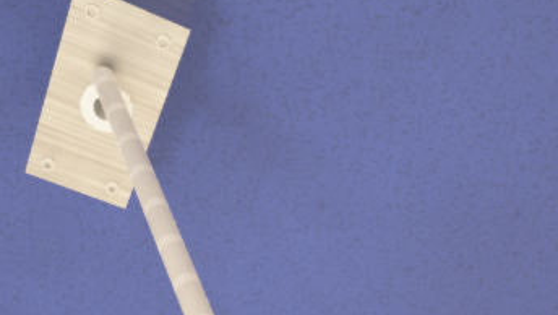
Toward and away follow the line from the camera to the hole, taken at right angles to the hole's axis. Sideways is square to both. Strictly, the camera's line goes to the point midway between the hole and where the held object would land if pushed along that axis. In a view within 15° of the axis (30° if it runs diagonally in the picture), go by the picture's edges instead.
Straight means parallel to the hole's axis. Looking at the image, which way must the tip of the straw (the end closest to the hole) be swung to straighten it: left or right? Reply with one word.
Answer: right
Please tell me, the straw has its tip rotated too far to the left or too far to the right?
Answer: Too far to the left.
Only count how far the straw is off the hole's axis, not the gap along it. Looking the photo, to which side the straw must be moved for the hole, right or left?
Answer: Right
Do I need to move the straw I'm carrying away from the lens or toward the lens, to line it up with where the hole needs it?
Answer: I need to move it away from the lens.
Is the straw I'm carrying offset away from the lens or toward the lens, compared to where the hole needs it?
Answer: It's offset toward the lens.
